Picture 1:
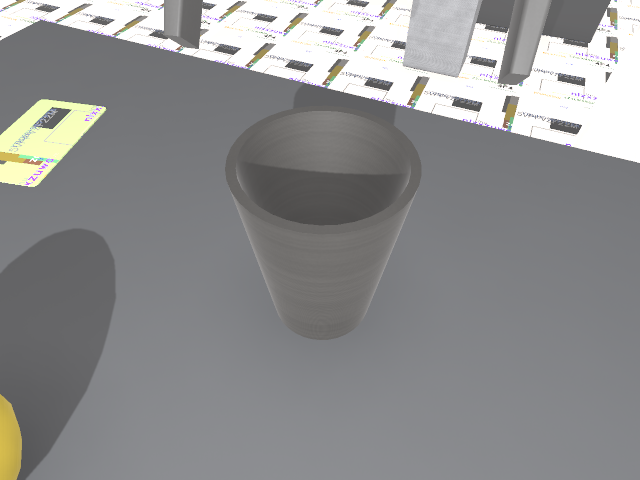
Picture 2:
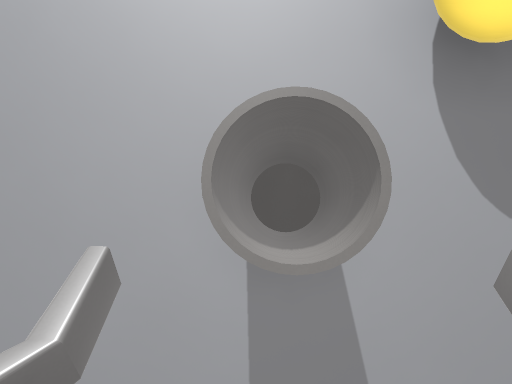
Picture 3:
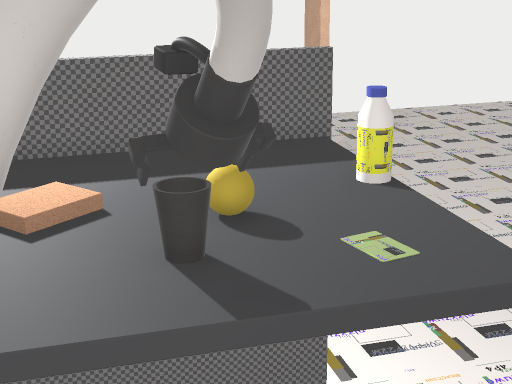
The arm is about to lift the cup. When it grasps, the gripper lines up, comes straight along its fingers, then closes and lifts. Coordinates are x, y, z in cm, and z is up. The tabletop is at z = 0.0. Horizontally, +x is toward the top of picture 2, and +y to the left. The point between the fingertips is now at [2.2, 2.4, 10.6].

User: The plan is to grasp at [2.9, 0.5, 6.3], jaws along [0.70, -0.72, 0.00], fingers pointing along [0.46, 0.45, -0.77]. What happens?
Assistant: It slips out as the fingers close.
